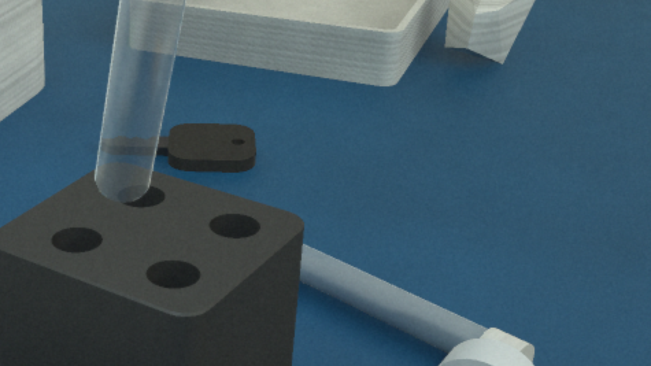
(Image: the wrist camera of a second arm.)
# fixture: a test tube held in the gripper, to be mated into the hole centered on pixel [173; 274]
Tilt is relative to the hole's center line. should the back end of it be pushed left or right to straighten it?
left

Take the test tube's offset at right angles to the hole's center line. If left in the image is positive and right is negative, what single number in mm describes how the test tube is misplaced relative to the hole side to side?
+8.1 mm

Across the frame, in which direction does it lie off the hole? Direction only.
left

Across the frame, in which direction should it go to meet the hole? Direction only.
right

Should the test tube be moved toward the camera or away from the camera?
away from the camera

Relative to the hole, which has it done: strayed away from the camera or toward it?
toward

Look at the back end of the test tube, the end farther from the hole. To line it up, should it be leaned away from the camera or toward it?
Away

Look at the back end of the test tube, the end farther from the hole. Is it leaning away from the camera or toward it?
Toward it
